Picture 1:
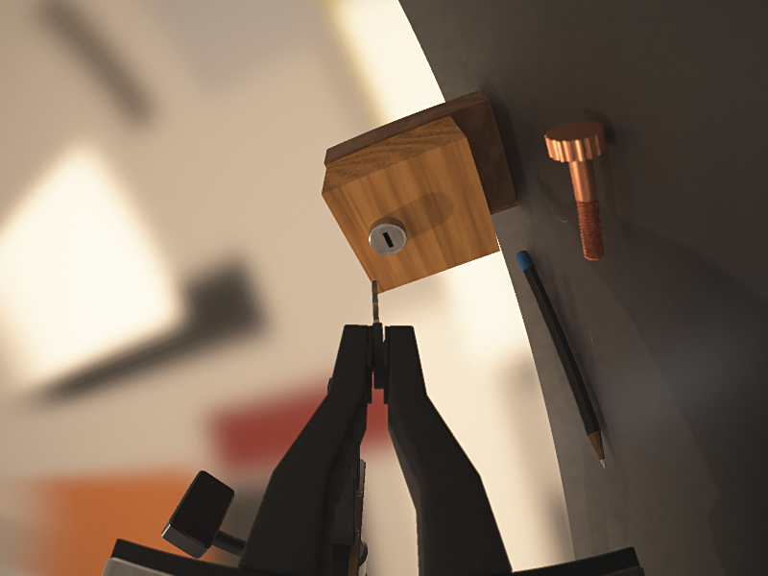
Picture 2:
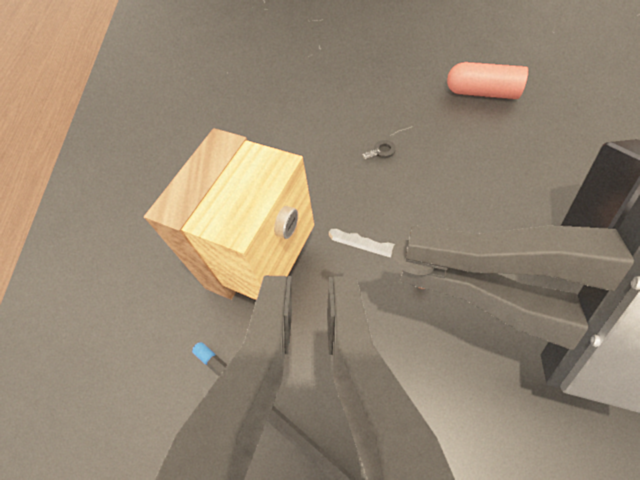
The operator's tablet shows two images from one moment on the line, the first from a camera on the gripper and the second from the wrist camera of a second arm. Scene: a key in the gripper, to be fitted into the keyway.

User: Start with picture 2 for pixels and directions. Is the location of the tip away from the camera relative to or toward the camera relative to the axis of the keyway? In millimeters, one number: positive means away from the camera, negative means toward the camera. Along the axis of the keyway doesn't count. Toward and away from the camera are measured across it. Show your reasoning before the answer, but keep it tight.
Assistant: Picture 2: tip at (329,232), keyway at (291,224)
Picture 1: tip at (374,281), keyway at (388,239)
Let g be the gap along the axis, d the offset away from picture 2's camera, and s the offset downward in picture 2
s ≈ -2.6 mm
In picture 2 it looks 19.5 mm out along the axis: 0.94 g + 0.35 d = 19.5
In picture 1 it looks 16.6 mm out along the axis: 0.55 g - 0.59 d + 0.59 s = 16.6
Solving: g = 23.9 mm, d = -8.5 mm
=> -8.5
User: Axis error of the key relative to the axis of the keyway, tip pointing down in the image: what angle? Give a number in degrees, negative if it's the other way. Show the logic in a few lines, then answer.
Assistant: Tip at (329,232)
30 mm back along its center line: (387,249)
If it were straight, that would be at (386,251)
The difference has a component of 2.3 px up in the image
At about 2.07 px/mm, that's 2.3 / 2.07 = 1.1 mm
Its back end leans asin(1.1 / 30) = 2° that way, so its tip points down in the image
=> 2
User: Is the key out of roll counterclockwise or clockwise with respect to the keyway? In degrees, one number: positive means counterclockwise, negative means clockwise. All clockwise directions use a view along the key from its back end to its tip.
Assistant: -24
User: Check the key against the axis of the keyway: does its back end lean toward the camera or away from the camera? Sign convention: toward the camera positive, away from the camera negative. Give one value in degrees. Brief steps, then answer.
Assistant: If it were straight, the key would be seen about 75° from end-on
It's seen about 78° from end-on
Its back end leans 78 - 75 = 3° away from the camera, so its tip points toward the camera
=> -3
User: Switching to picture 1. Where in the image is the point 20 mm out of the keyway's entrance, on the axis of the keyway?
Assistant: (391,265)
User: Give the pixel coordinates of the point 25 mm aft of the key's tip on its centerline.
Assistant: (376,321)
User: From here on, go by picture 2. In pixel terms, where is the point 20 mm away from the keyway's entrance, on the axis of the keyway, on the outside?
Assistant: (325,235)
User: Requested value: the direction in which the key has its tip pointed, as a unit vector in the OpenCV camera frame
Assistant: [-0.93, -0.28, 0.25]
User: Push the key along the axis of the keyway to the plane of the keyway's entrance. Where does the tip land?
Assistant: (287,217)
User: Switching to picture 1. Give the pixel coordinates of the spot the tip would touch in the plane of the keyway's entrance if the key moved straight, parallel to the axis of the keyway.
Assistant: (372,249)
